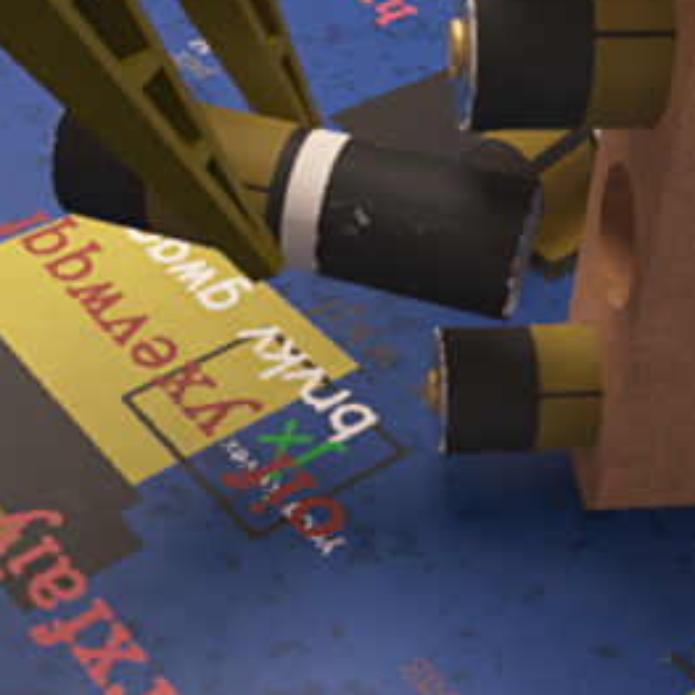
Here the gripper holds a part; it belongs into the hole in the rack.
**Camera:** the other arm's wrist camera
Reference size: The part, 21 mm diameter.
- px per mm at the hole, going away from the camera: 1.7
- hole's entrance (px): (616, 236)
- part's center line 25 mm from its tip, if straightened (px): (353, 257)
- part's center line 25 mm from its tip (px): (361, 213)

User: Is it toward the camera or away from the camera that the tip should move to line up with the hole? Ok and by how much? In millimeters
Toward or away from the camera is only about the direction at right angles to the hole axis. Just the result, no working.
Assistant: away, 3.6 mm

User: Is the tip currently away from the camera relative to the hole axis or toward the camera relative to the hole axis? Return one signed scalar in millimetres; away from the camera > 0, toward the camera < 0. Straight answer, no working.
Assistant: -3.6
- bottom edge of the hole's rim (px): (616, 308)

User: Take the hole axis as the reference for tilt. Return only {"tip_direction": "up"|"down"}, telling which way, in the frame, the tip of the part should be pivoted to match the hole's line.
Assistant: {"tip_direction": "up"}

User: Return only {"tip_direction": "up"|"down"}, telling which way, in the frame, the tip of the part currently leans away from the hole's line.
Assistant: {"tip_direction": "down"}

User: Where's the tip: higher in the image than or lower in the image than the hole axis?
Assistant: lower

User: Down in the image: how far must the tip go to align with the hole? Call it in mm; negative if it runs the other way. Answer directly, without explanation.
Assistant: -2.0
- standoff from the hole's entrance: 14.4 mm
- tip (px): (525, 252)
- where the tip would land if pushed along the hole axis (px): (622, 249)

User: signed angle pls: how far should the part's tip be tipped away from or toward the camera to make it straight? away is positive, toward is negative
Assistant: +16°

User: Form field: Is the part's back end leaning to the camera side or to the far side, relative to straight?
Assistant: The back end leans 16° to the far side.
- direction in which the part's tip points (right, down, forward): [0.96, 0.25, -0.14]
